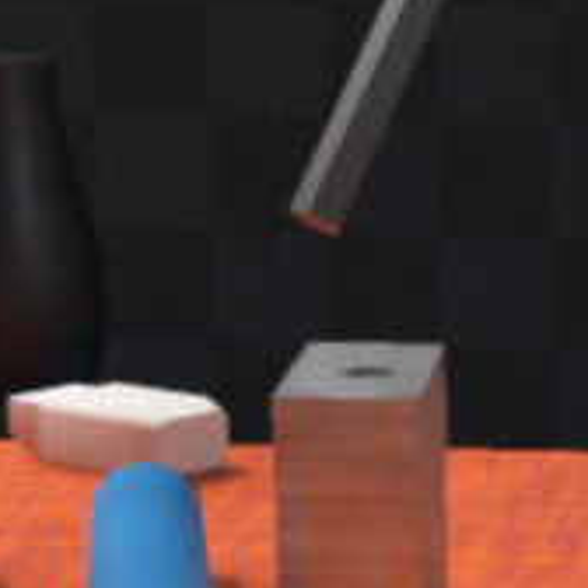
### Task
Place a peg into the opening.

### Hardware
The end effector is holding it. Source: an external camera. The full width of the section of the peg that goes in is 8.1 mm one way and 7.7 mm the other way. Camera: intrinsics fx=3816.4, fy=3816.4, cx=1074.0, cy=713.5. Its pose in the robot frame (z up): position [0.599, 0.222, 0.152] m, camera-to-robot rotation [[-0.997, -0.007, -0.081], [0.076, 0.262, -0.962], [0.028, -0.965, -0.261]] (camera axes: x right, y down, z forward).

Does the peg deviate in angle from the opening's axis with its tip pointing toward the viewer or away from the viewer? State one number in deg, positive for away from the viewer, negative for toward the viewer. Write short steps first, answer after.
If it were straight, the peg would be seen about 82° from end-on
It's seen about 102° from end-on
Its upper end leans 102 - 82 = 20° away from the viewer, so its tip points toward the viewer
So: -20

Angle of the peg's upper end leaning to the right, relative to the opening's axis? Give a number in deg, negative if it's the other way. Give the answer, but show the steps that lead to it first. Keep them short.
Tip at x=316, y=222
30 mm back along its center line: x=398, y=42
If it were straight, that would be at x=311, y=16
The difference has a component of 86.6 px to the right
At about 6.93 px/mm, that's 86.6 / 6.93 = 12.5 mm
Its upper end leans asin(12.5 / 30) = 25° that way, so its tip points to the left
So: 25

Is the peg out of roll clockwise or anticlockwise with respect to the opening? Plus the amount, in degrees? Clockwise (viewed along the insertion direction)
Can't tell exactly from this view: probably between 16° clockwise and 14° anticlockwise. I'd look again from closer, or from another side.

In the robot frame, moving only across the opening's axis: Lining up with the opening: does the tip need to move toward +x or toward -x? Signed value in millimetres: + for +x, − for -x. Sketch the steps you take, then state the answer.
Move to the right ≈ 7.0 mm, along [-0.99, -0.11, 0.00]
Move away from the viewer ≈ 28.8 mm, along [0.11, -0.99, 0.00]
x: 7.0 × -0.99 + 28.8 × 0.11 = -3.8 mm
So: -3.8

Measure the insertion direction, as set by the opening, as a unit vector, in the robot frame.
[0.00, 0.00, -1.00]

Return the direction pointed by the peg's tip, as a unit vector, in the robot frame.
[0.38, 0.37, -0.85]

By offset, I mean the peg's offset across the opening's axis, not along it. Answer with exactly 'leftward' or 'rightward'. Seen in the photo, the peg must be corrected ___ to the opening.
rightward

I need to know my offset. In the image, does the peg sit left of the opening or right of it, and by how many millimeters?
Left of it, 7.0 mm
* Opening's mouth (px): x=366, y=372
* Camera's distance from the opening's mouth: 61.0 cm
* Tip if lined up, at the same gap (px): x=363, y=196
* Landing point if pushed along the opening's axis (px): x=320, y=406
